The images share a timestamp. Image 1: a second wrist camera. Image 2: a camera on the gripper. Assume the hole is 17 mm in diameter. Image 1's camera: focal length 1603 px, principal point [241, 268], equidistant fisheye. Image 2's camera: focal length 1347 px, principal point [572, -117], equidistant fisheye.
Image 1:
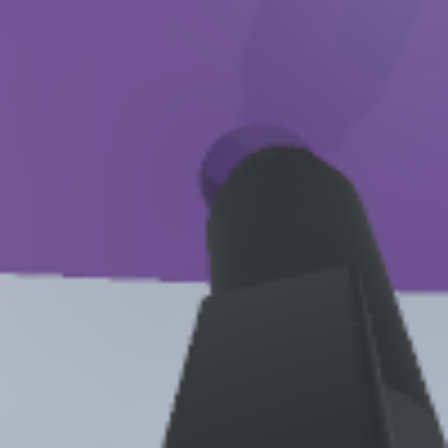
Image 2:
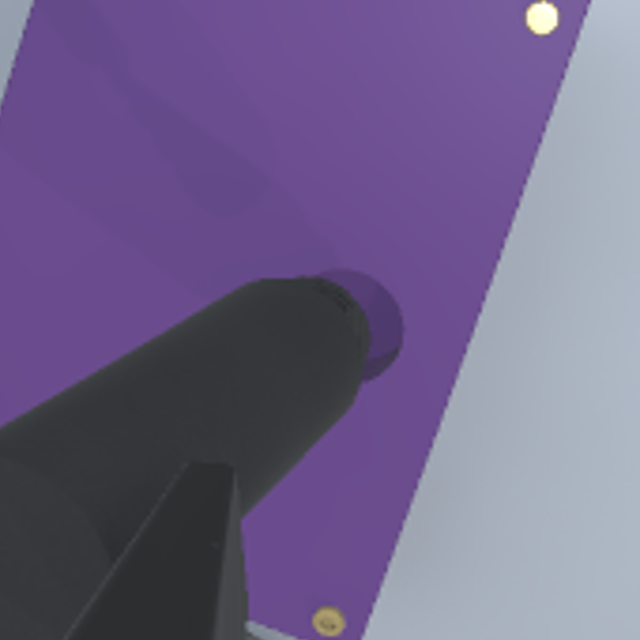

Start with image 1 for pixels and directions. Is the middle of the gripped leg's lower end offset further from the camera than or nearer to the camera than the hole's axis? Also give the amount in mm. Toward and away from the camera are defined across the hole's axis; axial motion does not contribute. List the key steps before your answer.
Image 1: tip at [279, 198], hole at [259, 178]
Image 2: tip at [315, 332], hole at [344, 327]
Let g be the gap along the axis, d the offset away from image 1's camera, and s the offset to the right in image 1
s ≈ 2.2 mm
In image 1 it looks 3.2 mm out along the axis: 0.42 g + 0.91 d - 0.01 s = 3.2
In image 2 it looks 2.7 mm out along the axis: 0.31 g - 0.49 d - 0.81 s = 2.7
Solving: g = 11.6 mm, d = -1.8 mm
Final answer: Nearer, 1.8 mm
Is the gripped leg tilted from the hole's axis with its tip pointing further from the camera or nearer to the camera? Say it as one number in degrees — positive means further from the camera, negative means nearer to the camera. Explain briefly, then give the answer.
If it were straight, the gripped leg would be seen about 25° from end-on
It's seen about 19° from end-on
Its back end leans 25 - 19 = 6° nearer to the camera, so its tip points further from the camera
Final answer: 6
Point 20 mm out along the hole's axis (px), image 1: [271, 241]
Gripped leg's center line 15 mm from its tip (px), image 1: [287, 235]
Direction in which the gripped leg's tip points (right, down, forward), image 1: [-0.04, -0.35, 0.93]
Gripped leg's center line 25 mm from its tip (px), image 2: [248, 384]
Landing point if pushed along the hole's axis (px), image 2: [331, 311]
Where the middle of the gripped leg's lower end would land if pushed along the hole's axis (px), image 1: [272, 163]
